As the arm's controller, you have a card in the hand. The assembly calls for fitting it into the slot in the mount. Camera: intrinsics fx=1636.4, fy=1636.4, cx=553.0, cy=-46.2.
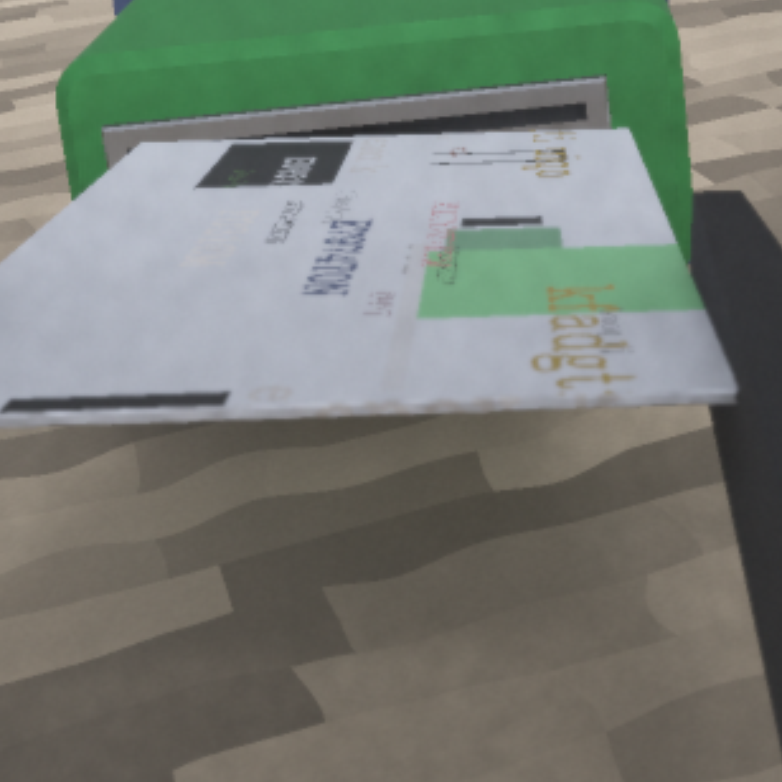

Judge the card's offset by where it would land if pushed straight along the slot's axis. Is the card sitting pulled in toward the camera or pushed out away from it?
Pulled in toward the camera, 5 mm.

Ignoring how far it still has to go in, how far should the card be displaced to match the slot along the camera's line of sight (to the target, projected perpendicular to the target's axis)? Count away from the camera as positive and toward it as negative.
+5 mm

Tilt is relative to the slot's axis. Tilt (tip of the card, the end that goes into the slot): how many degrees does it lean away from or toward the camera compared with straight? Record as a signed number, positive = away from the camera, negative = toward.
7°

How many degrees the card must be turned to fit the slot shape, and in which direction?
4° counterclockwise

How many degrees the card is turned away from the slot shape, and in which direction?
4° clockwise

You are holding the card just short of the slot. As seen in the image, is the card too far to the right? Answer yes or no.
Yes

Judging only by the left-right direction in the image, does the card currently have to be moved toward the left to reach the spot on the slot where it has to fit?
Yes

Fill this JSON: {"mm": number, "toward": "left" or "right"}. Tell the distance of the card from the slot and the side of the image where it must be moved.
{"mm": 3, "toward": "left"}
